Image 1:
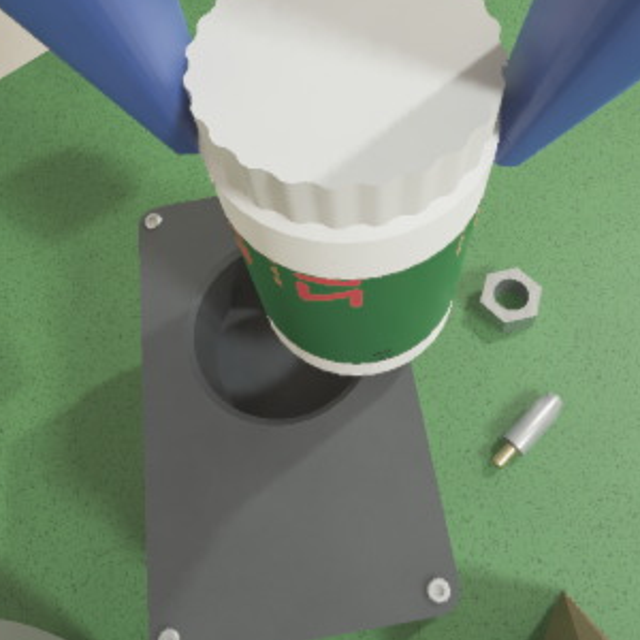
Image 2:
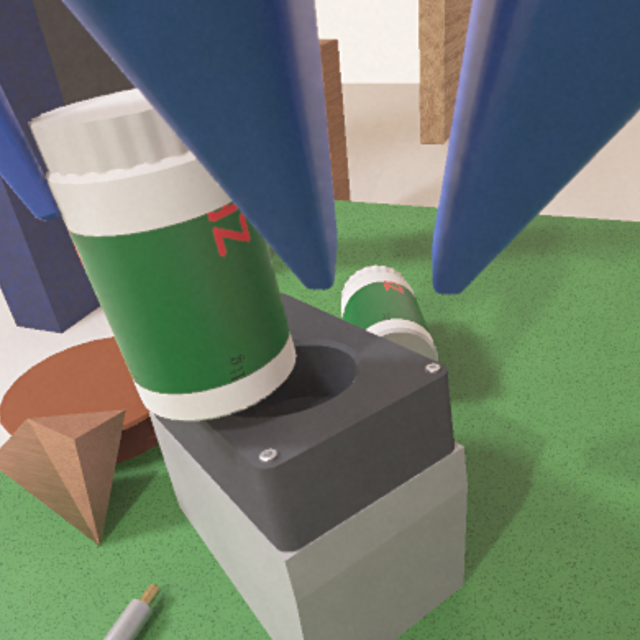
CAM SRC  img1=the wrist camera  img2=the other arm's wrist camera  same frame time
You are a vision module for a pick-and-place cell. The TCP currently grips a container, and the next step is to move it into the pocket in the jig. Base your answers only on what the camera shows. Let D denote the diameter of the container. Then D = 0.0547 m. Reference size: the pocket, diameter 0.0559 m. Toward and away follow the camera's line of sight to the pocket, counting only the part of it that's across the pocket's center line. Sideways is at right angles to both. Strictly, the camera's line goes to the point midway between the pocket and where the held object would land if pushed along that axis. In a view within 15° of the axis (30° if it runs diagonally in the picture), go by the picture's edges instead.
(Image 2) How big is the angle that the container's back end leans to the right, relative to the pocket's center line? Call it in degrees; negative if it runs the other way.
-2
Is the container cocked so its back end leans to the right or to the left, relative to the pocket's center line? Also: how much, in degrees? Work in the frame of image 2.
Left, 2 degrees
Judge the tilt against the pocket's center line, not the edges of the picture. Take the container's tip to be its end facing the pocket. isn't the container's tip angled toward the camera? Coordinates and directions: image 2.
no
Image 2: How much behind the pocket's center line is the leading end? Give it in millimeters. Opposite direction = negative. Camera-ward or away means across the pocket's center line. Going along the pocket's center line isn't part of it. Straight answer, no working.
-12
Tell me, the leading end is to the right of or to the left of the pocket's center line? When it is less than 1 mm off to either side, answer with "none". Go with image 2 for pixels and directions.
Left
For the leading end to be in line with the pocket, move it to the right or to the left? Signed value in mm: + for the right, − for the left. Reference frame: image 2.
23
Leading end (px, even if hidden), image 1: [357, 283]
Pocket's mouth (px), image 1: [280, 323]
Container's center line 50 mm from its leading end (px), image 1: [352, 192]
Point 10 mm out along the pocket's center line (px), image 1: [274, 314]
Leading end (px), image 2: [221, 375]
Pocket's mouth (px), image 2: [285, 374]
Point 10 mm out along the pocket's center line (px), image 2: [279, 351]
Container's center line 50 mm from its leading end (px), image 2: [176, 244]
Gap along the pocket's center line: 13 mm
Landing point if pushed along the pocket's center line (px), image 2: [229, 404]
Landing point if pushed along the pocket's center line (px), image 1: [360, 297]
